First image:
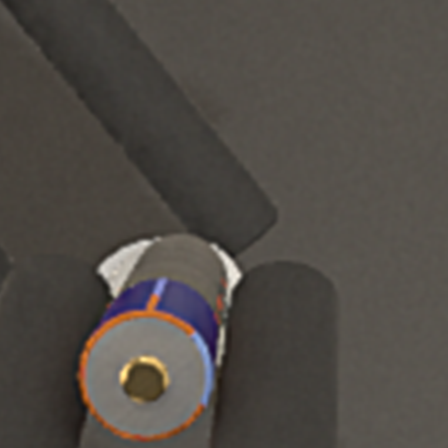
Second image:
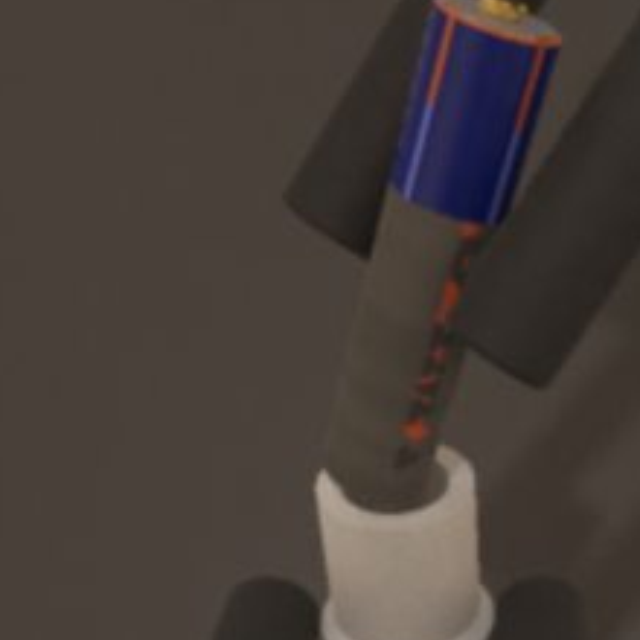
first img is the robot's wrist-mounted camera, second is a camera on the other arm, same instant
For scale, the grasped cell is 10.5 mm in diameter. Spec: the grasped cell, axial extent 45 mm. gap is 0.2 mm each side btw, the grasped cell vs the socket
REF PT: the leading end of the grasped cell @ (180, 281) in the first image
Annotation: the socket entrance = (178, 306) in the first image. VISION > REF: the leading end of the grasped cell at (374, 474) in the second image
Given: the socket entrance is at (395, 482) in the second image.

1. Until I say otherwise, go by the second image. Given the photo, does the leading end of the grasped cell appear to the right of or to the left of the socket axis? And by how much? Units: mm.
2.0 mm left
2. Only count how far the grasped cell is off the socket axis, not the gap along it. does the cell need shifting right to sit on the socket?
yes
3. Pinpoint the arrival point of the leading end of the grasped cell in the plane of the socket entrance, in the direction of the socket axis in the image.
(376, 494)
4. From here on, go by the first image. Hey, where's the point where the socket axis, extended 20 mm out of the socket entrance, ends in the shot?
(203, 293)
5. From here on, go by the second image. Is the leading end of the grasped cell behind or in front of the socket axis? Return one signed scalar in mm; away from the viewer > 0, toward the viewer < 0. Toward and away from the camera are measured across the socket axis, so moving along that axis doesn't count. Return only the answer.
-1.7
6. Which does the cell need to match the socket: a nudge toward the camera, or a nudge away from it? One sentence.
It needs a nudge away from the camera.
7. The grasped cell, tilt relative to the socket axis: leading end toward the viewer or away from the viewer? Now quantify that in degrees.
1° toward
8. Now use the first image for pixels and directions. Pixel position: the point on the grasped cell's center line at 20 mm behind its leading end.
(167, 316)
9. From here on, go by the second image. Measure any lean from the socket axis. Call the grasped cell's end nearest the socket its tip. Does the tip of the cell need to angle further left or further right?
Further right
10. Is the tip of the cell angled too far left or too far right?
Too far left
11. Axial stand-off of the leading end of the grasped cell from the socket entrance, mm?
2.3 mm
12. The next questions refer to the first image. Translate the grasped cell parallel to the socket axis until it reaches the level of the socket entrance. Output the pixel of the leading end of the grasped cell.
(177, 282)
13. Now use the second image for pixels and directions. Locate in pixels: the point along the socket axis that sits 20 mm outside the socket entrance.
(378, 301)
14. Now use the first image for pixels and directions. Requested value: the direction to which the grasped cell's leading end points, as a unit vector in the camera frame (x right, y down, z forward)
[-0.03, -0.11, 0.99]
